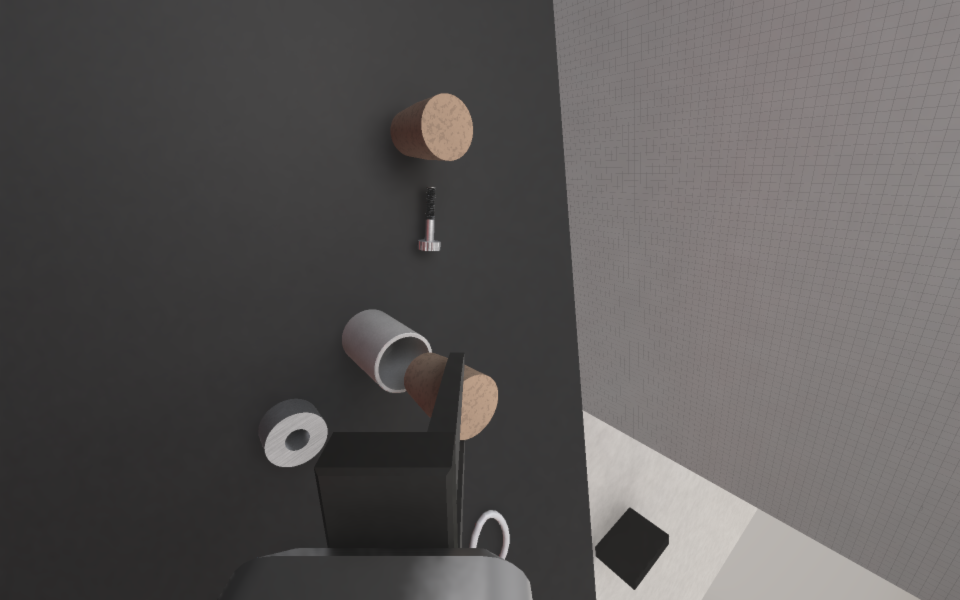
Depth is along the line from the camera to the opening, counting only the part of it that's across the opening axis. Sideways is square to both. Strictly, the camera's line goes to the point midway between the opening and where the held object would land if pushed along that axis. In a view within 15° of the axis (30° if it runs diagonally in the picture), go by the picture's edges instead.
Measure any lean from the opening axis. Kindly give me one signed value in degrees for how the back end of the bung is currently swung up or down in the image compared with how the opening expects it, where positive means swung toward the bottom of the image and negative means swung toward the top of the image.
-1.9°

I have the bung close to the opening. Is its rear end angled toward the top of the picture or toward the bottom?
Top

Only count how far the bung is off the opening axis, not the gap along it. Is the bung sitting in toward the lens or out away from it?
out

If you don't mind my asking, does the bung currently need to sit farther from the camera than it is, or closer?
closer
